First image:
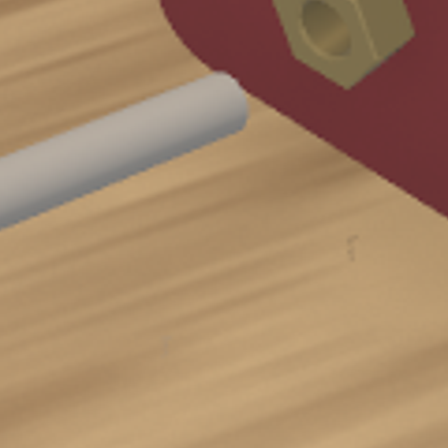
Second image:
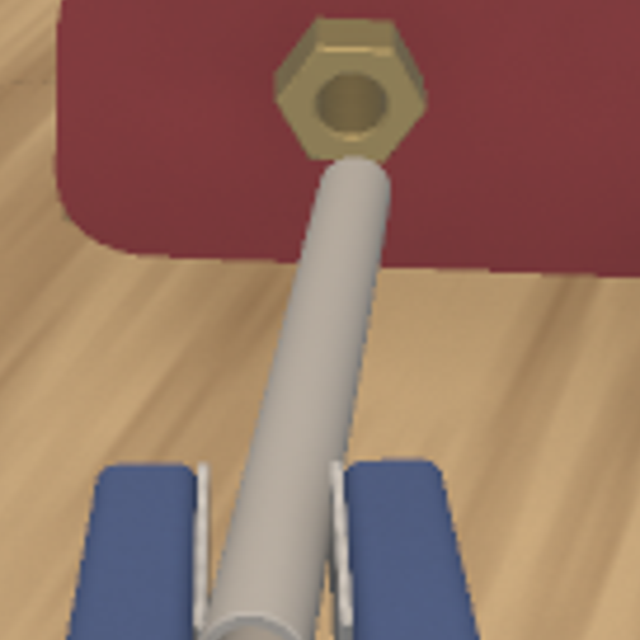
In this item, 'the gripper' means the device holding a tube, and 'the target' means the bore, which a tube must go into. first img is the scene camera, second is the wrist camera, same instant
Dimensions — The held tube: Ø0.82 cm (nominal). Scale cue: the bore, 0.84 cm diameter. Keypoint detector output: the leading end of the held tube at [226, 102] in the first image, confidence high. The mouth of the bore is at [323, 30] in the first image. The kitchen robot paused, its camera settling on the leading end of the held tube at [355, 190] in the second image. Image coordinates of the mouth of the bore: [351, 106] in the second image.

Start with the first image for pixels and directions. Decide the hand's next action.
Swing the tube's rear end 11.6° toward the bottom of the picture and 5.5° away from the viewer, pivoting on its tip. Then slide it straight in.

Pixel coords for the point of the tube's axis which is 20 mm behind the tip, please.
[108, 150]

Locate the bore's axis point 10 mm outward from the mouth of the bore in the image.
[272, 68]

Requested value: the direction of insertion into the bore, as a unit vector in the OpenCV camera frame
[0.71, -0.52, 0.47]

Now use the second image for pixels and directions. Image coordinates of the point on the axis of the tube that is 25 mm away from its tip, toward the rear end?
[335, 279]

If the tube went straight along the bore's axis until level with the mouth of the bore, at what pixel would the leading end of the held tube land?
[351, 106]

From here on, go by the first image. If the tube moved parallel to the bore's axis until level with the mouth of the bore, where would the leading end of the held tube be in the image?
[323, 29]
